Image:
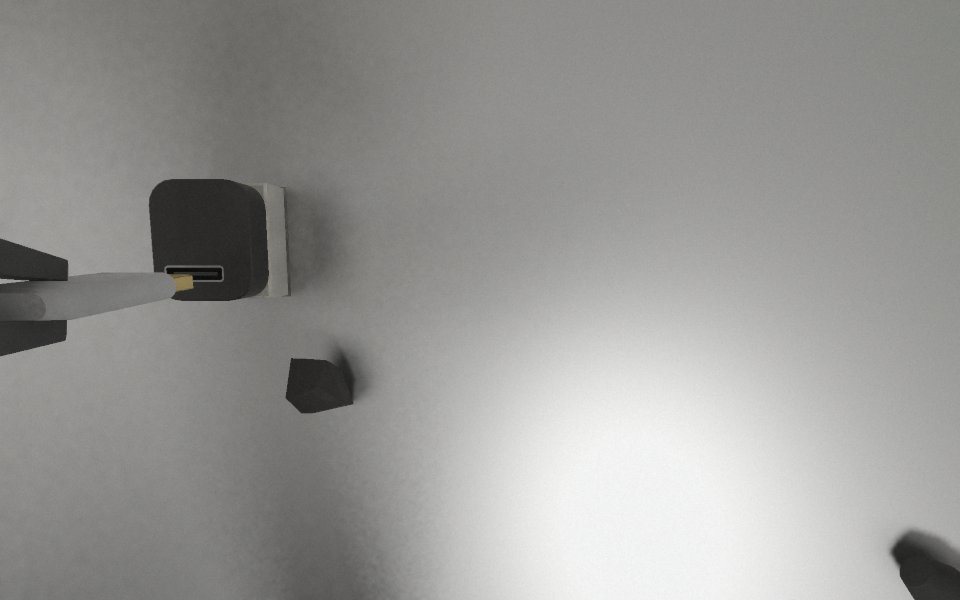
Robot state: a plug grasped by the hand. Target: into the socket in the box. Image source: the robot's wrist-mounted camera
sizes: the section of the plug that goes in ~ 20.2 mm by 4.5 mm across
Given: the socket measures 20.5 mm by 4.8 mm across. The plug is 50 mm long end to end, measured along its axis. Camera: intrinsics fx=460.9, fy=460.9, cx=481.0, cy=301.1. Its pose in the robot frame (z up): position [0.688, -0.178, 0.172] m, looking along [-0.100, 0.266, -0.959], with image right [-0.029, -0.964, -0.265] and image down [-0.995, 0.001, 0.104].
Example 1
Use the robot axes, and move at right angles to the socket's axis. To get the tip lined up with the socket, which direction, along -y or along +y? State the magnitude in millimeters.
2.5 mm +y
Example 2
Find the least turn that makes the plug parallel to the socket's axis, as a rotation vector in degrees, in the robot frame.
[1, 2, 1]
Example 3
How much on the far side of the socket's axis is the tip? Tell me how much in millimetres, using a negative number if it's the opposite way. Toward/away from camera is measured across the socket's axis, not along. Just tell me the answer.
-2.6
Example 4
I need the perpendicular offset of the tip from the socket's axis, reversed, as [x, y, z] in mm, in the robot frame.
[1.6, 2.5, 0.7]
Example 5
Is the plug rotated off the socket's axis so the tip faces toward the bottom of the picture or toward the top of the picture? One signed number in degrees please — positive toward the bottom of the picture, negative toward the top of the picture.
-3
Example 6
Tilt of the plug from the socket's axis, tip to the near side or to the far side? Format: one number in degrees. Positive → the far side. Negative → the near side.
-1
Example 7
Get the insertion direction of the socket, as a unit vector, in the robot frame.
[0.01, 0.27, -0.96]
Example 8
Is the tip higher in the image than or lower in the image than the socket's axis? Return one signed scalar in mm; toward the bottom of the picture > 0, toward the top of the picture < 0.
1.7
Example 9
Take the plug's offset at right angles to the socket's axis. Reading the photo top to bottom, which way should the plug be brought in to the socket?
Toward the top
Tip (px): (162, 281)
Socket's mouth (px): (194, 273)
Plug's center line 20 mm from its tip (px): (112, 289)
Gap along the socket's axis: 21.5 mm
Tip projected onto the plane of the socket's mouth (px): (201, 277)
